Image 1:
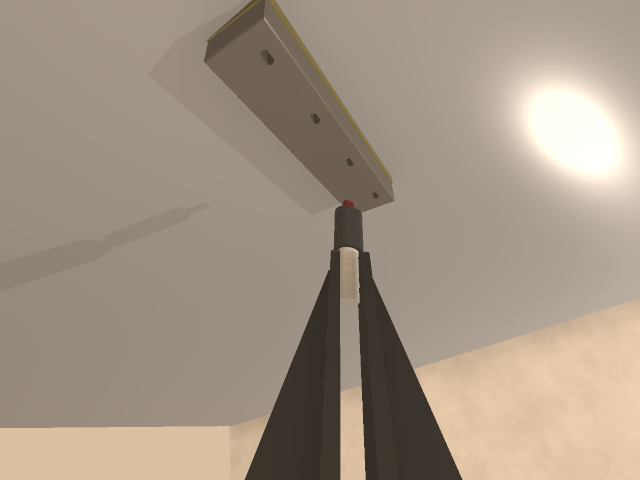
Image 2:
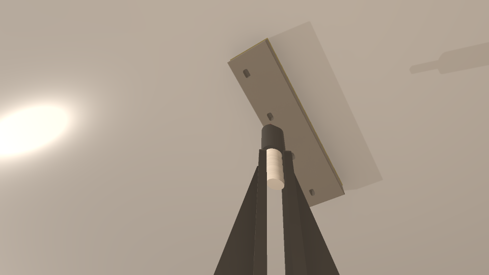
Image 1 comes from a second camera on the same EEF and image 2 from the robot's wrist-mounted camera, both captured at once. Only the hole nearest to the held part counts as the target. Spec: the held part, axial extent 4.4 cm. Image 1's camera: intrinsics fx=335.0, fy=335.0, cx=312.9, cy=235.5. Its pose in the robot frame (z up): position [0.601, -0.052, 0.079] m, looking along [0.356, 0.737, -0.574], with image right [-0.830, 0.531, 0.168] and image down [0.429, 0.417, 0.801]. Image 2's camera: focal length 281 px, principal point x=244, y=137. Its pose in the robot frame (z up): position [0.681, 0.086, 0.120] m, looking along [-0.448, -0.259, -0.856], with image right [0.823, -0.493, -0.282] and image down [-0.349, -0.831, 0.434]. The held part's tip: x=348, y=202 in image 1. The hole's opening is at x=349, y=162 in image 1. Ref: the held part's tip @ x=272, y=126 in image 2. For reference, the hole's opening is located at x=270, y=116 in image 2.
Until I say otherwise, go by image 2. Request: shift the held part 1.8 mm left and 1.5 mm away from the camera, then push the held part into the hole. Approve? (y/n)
No. Swing the held part's back end 6° left and 8° towards the camera, pivoting on its leading end. Turn it 34° clockwise, as seen from its back end. Then make that move, and slide it straight in.
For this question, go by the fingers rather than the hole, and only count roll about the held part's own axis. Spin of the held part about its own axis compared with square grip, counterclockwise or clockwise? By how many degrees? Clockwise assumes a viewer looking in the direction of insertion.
Hard to tell from this view: somewhere between 37° clockwise and 4° clockwise. A closer look or another angle would help.
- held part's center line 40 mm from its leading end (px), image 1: x=348, y=291
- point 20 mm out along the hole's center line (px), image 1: x=353, y=200
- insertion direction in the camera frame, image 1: [-0.03, -0.86, 0.51]
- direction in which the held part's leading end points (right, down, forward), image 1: [0.06, -0.77, 0.63]
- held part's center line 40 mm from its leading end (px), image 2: x=275, y=177
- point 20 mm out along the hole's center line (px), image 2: x=267, y=128
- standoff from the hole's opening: 19.9 mm
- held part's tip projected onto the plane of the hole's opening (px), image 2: x=274, y=114
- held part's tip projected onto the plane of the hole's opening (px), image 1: x=344, y=164
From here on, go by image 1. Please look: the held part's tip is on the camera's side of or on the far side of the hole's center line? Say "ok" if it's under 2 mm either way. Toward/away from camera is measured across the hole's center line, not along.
ok
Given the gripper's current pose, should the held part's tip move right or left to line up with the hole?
right
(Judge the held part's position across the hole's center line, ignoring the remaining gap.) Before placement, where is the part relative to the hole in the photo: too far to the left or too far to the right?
It's too far to the left.
